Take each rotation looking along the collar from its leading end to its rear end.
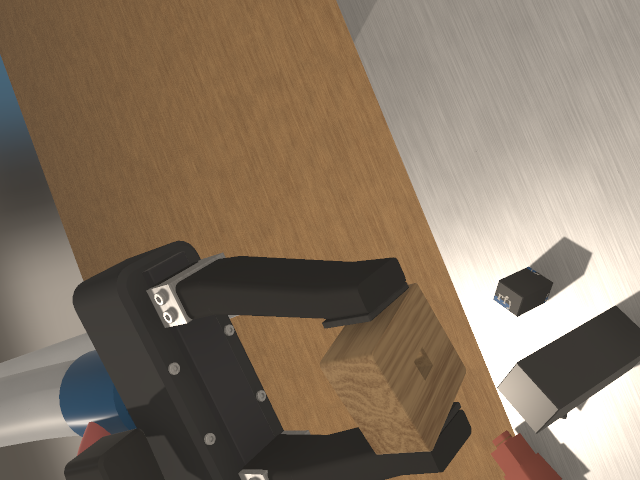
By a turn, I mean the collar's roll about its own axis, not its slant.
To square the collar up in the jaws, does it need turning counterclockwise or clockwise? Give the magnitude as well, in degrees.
clockwise, 10°
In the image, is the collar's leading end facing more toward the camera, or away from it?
toward
